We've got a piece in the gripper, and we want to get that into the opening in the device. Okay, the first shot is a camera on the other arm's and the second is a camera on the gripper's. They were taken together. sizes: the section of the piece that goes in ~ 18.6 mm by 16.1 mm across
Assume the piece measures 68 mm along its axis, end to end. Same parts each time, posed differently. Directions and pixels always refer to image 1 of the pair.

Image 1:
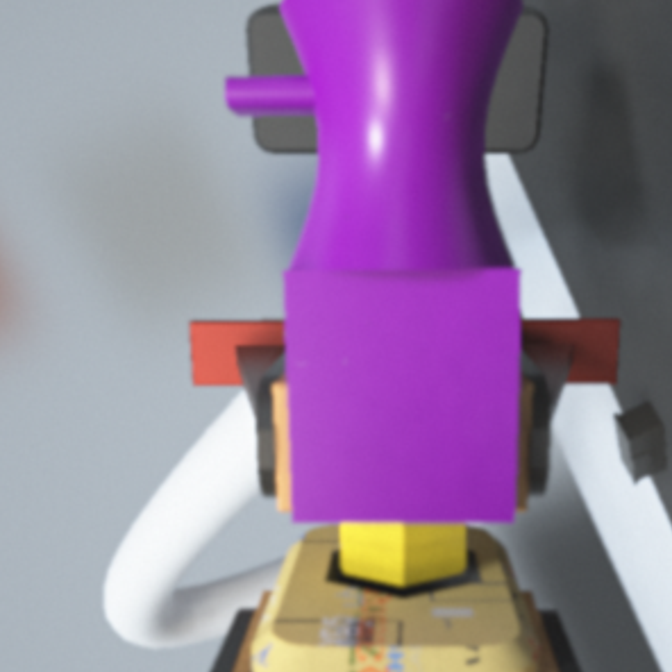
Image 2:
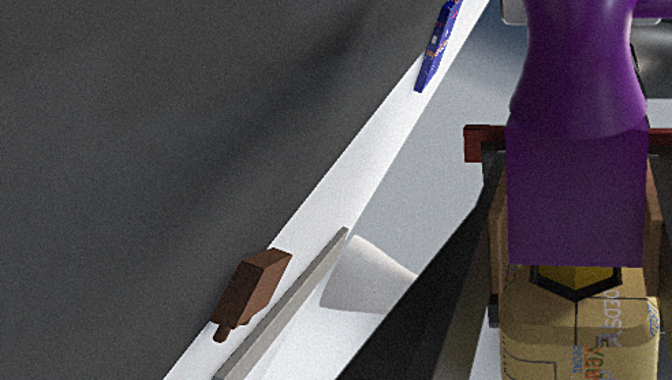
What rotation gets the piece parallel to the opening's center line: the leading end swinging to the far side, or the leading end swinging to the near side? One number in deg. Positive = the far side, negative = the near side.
0
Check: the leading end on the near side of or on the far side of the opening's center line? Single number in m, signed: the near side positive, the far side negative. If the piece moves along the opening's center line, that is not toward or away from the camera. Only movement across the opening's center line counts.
0.0000
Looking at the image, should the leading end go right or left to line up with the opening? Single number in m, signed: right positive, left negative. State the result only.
0.0000
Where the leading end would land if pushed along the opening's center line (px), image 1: [403, 565]
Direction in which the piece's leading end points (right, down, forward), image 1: [0.01, 0.97, 0.23]

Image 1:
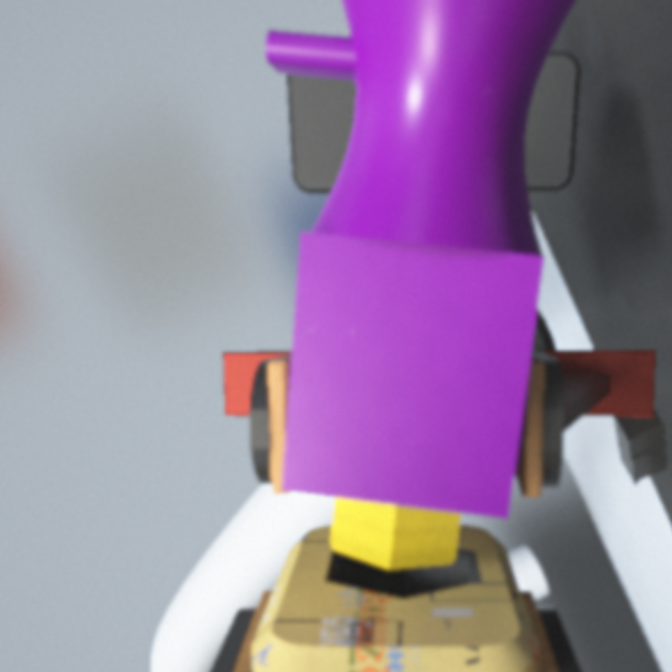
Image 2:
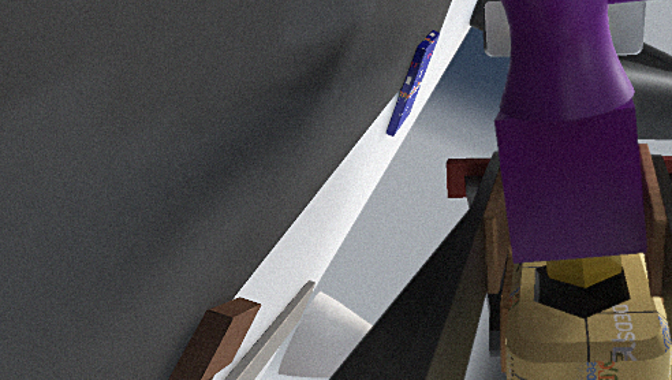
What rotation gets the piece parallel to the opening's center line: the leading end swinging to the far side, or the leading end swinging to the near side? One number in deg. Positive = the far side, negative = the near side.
0
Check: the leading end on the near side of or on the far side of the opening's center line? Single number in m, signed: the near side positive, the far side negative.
0.0019
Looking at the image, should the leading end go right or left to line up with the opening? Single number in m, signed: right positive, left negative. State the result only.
0.0011
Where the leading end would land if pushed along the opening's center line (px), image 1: [395, 570]
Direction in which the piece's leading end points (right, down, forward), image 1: [-0.10, 0.97, 0.24]

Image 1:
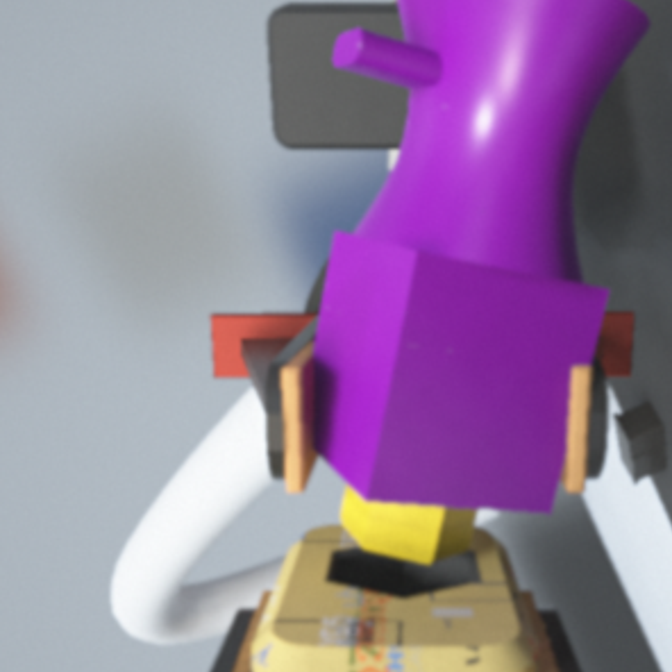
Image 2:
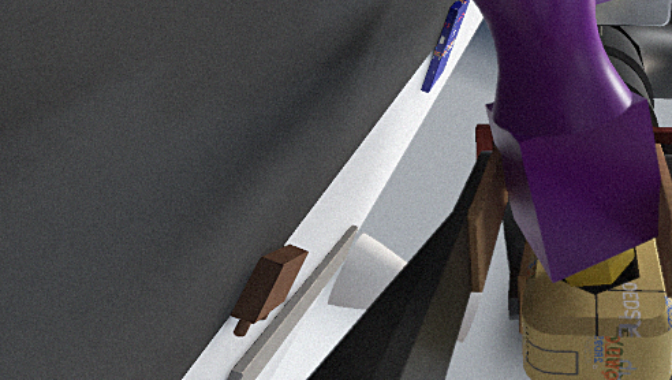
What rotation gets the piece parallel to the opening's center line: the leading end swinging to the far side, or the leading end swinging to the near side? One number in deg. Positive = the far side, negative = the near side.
-1
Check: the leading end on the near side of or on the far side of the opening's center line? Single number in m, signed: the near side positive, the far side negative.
-0.0042
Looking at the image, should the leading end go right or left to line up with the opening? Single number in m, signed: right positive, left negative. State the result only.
0.0000
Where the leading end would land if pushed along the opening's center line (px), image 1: [403, 554]
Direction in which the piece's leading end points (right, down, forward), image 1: [-0.20, 0.95, 0.25]
